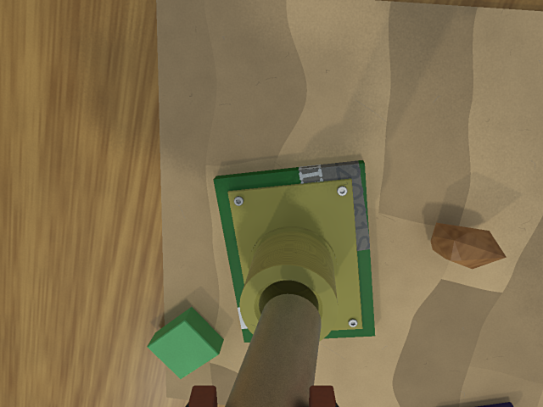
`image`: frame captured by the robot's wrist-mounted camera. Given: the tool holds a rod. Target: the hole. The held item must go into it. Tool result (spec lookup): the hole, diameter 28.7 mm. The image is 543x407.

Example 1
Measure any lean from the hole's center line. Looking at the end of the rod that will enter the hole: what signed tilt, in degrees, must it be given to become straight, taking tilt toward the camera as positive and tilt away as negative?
1.8°

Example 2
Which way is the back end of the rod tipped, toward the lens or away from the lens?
Toward the lens

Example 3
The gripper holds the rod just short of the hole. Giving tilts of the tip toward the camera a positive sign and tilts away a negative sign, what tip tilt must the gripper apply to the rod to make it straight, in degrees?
+1.8°

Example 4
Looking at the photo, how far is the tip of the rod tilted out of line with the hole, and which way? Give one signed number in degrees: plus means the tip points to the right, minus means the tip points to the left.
5.5°

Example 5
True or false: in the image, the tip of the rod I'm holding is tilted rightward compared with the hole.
True

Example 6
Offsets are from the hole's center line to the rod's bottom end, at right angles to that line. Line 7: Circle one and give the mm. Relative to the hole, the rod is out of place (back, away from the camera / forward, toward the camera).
Forward, toward the camera, 4.3 mm

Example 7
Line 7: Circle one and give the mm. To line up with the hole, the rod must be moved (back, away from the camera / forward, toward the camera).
Back, away from the camera, 4.3 mm

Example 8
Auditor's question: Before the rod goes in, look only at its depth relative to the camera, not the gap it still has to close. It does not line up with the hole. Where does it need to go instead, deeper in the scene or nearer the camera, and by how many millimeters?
Deeper in the scene, 4.3 mm

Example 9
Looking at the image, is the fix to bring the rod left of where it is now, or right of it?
The fix is to bring it left.

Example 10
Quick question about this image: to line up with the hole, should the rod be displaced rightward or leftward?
It should be displaced leftward.
